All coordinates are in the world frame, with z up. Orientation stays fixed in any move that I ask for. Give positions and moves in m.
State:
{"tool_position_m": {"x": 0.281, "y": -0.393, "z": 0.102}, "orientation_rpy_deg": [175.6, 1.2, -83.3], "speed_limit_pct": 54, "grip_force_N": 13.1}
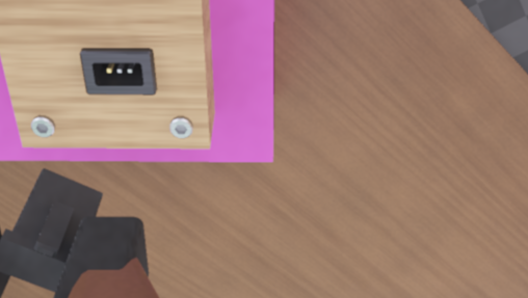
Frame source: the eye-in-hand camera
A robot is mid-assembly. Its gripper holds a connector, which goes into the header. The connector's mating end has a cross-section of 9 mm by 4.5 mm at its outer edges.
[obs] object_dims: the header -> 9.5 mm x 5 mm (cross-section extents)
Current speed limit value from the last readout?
54%
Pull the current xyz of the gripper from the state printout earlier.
{"x": 0.281, "y": -0.393, "z": 0.102}
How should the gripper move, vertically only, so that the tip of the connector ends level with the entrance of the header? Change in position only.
{"x": 0.000, "y": 0.000, "z": -0.044}
